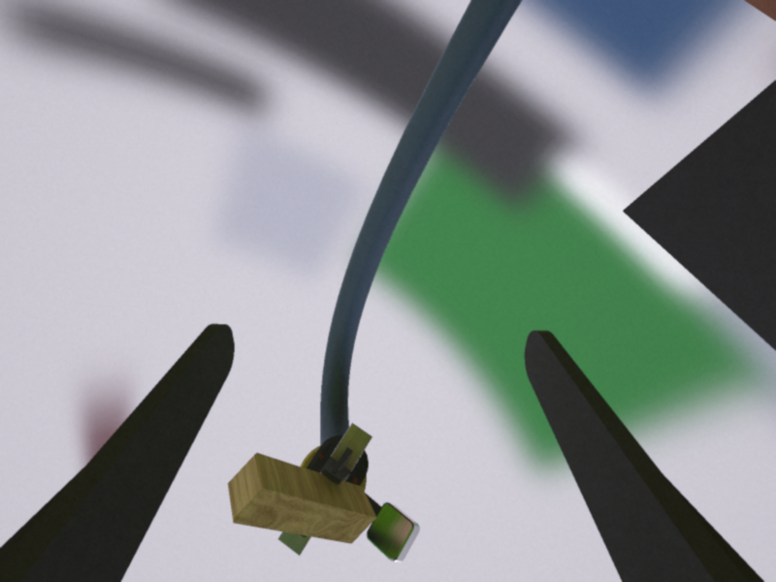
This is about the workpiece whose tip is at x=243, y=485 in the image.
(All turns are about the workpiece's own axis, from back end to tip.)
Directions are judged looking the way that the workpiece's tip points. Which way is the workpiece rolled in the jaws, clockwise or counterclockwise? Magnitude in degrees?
21 degrees counterclockwise
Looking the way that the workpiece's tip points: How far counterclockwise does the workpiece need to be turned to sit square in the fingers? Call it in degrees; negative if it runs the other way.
-21
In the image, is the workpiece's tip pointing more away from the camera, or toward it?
toward
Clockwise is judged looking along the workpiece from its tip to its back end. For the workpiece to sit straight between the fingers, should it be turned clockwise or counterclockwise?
counterclockwise
